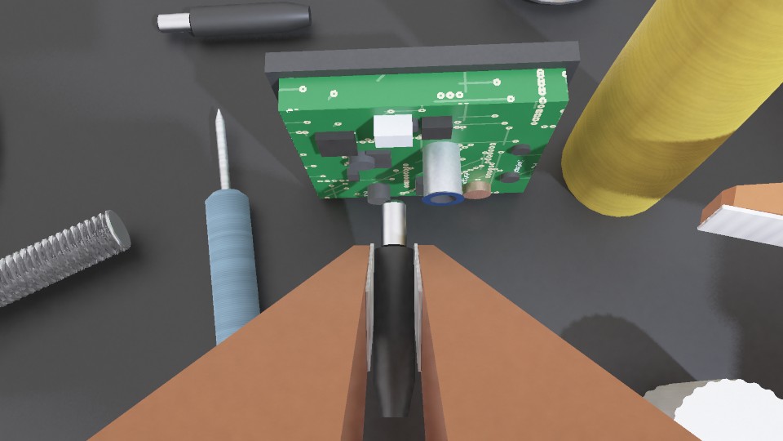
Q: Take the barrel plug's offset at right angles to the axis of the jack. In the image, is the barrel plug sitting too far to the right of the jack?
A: No
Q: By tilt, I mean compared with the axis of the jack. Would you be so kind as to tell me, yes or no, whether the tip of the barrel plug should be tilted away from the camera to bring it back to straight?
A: Yes
